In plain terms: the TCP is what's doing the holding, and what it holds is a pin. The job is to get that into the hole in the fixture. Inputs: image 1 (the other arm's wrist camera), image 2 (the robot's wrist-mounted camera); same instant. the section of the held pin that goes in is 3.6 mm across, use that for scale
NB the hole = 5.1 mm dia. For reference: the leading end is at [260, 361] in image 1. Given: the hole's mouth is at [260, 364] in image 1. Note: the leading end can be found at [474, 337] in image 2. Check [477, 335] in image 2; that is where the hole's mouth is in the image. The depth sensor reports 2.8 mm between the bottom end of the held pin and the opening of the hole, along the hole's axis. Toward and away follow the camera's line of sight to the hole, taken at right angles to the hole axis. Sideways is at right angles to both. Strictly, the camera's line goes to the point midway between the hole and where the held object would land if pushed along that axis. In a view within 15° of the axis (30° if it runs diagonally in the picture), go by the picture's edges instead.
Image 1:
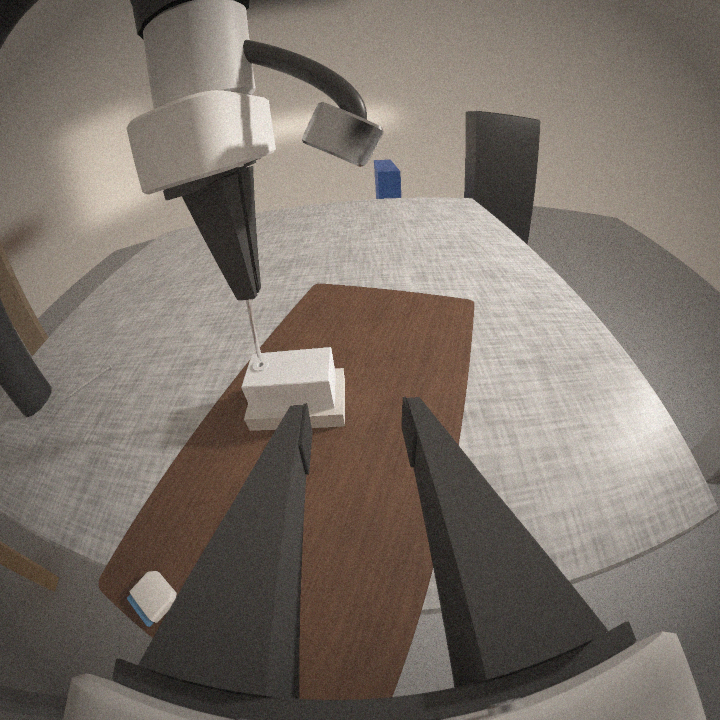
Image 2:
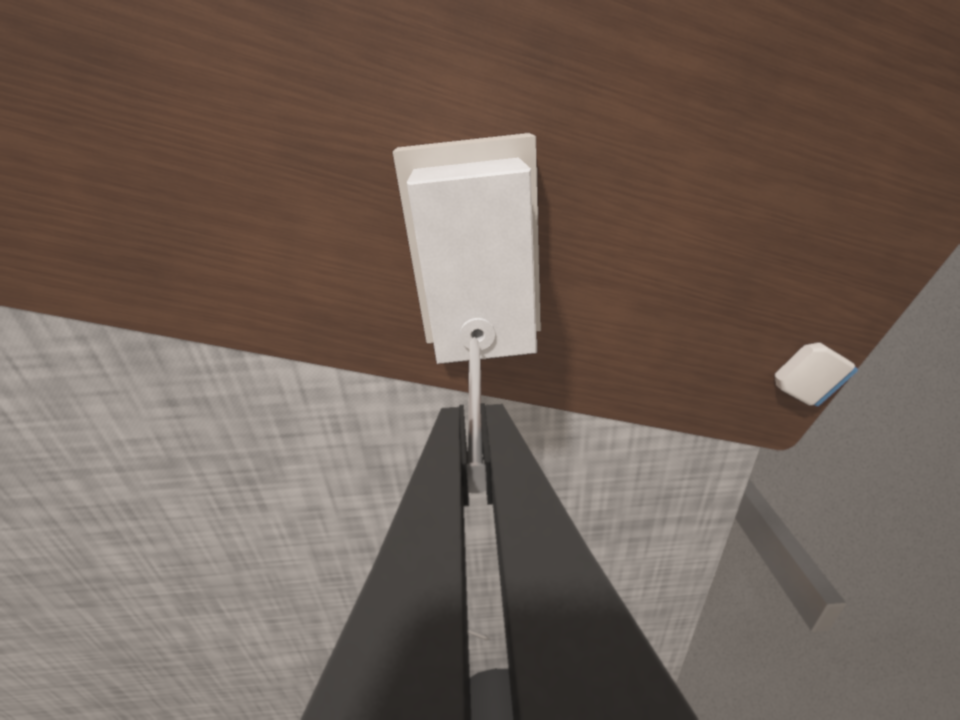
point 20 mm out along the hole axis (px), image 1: [253, 345]
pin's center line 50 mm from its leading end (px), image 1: [249, 308]
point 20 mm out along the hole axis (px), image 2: [480, 361]
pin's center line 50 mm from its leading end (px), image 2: [474, 407]
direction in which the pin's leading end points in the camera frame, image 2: [-0.01, -0.42, 0.91]
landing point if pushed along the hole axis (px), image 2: [474, 334]
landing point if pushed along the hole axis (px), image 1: [261, 363]

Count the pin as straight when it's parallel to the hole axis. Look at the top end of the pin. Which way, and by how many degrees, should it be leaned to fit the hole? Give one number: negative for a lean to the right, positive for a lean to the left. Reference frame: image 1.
+6°

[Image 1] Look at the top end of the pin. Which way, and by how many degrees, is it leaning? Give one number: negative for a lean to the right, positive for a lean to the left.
-6°

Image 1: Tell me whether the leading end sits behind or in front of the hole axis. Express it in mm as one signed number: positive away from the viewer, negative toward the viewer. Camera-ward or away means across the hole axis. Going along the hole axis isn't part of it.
1

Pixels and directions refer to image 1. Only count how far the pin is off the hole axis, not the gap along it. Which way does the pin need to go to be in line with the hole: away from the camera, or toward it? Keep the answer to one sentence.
It needs to go toward the camera.
